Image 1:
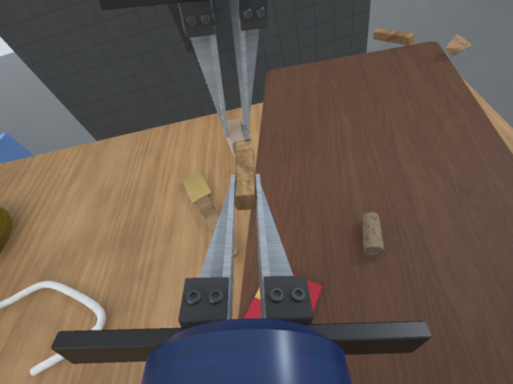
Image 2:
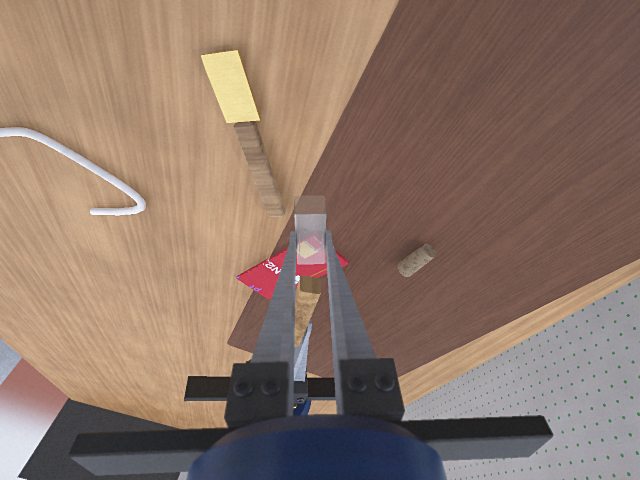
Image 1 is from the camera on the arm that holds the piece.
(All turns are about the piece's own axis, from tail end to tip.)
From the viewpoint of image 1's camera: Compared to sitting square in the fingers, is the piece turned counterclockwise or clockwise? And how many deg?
counterclockwise, 4.9 degrees
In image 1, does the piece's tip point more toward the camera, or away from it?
away
